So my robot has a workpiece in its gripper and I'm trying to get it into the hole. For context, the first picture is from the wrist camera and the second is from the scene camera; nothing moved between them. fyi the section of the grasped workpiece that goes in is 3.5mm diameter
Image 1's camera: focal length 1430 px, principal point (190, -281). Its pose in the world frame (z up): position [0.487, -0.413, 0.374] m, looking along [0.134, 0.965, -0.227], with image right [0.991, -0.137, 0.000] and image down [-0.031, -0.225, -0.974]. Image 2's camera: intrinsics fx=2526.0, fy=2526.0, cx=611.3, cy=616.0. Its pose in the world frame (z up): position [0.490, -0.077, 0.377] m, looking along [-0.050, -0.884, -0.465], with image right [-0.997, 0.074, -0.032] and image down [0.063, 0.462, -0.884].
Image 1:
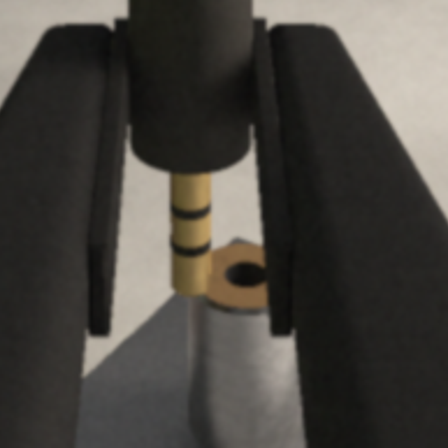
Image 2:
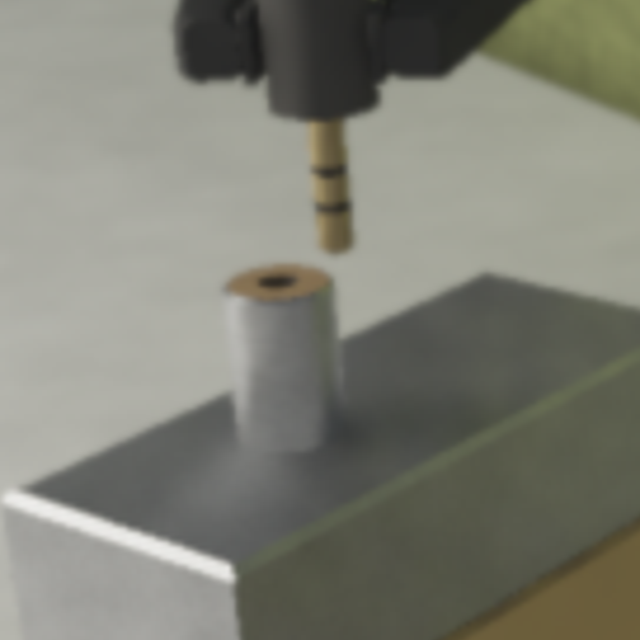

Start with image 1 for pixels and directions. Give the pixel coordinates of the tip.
(190, 288)

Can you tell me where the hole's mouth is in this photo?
(246, 275)

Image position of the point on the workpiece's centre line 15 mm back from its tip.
(190, 131)

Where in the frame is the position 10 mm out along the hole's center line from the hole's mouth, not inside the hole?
(247, 174)

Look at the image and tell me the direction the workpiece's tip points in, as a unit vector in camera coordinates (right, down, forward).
[0.00, 0.97, 0.23]

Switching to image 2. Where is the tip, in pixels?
(337, 251)

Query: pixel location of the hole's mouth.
(278, 281)

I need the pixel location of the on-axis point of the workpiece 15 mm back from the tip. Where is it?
(323, 94)

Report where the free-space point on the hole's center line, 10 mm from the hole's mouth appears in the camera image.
(267, 178)

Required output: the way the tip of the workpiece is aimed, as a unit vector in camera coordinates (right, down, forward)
[0.03, 0.88, 0.47]

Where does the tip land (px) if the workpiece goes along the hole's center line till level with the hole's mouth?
(338, 266)

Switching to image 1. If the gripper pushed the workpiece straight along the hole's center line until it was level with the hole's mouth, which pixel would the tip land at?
(190, 304)

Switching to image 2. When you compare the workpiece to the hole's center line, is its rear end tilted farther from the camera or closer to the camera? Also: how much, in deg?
0°

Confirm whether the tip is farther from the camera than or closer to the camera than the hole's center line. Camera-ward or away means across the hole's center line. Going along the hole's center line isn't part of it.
Farther
